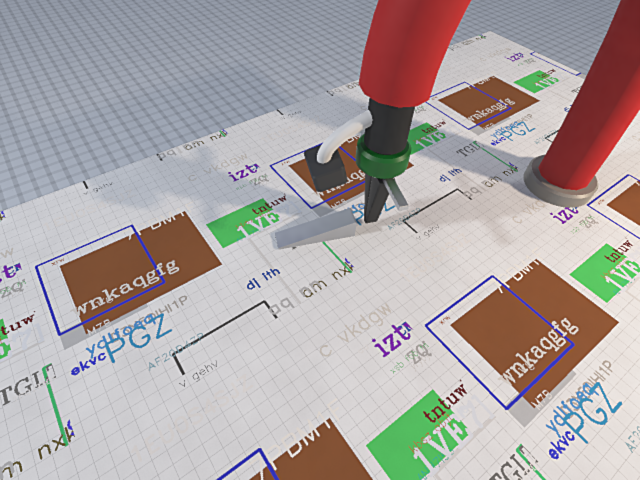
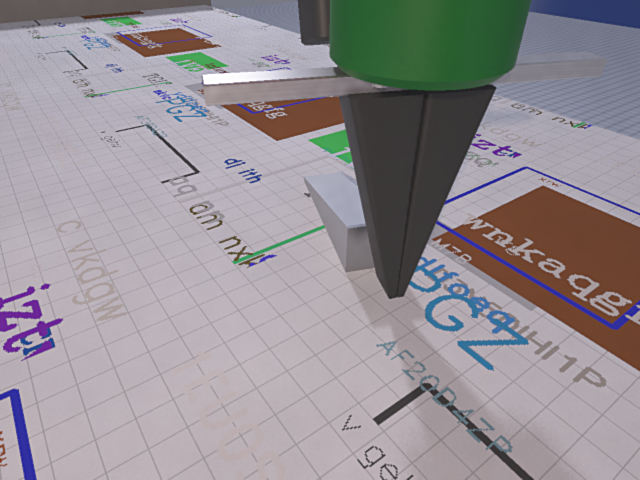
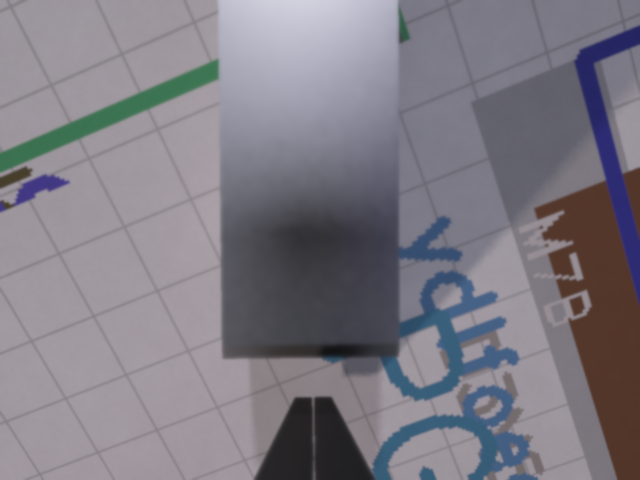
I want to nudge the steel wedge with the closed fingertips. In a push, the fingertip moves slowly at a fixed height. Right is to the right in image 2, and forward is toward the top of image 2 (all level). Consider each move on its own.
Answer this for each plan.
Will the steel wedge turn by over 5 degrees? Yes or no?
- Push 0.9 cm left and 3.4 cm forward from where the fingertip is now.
No
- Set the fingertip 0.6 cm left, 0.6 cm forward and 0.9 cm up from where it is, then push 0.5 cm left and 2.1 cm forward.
No
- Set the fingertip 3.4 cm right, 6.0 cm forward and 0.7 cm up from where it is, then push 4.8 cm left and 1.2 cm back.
Yes
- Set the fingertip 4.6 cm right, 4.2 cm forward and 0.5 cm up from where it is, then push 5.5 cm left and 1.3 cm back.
Yes
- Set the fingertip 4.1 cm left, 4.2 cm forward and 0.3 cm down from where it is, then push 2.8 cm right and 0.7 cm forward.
Yes
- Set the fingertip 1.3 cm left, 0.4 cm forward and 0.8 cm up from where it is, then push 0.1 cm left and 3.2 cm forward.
No
